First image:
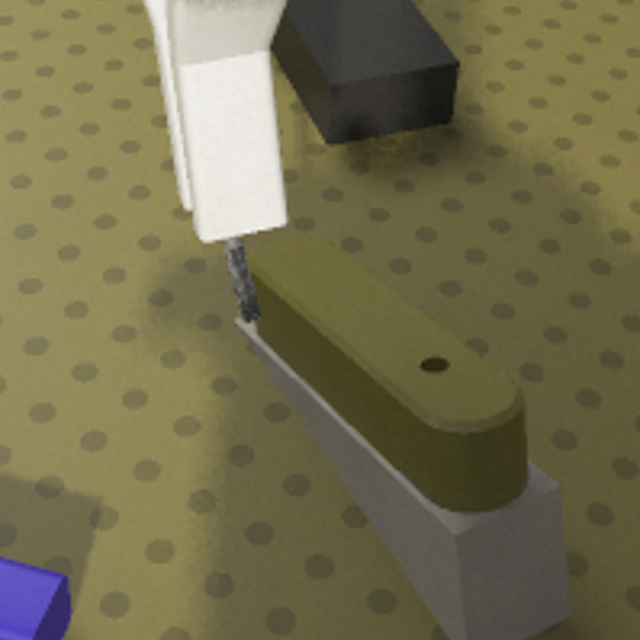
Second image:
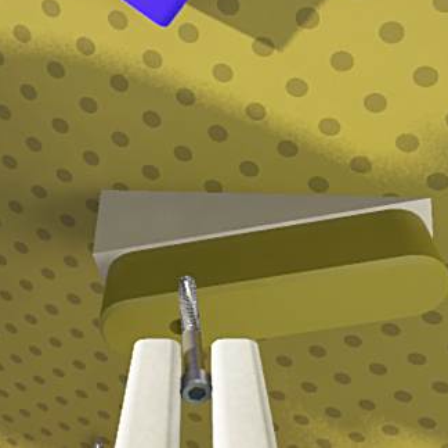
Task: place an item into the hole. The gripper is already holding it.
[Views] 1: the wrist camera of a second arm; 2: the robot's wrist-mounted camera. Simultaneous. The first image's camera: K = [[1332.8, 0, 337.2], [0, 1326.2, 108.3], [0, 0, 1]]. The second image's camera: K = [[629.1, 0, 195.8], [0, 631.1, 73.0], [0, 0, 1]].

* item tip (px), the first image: (252, 317)
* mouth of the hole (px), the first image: (434, 365)
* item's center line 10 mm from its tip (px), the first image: (236, 257)
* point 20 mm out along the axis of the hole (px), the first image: (425, 251)
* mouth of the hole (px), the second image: (180, 326)
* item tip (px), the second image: (186, 282)
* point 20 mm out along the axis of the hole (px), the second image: (177, 415)
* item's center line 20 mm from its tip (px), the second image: (195, 378)
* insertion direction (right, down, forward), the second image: [0.00, -0.45, 0.89]
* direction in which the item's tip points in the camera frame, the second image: [-0.08, -0.36, 0.93]
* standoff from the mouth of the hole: 14.8 mm
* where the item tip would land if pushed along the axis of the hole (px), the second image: (187, 225)
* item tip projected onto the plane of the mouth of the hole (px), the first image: (263, 402)

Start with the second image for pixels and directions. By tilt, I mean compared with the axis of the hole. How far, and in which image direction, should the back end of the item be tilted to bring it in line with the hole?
4.4° to the left

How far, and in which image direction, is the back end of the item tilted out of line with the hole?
4.4° to the right

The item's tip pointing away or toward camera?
away

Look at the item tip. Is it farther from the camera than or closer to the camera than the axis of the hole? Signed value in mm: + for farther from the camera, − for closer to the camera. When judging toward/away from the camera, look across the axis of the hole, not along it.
-27.3

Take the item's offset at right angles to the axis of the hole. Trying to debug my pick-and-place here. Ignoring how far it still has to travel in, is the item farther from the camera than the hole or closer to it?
Closer
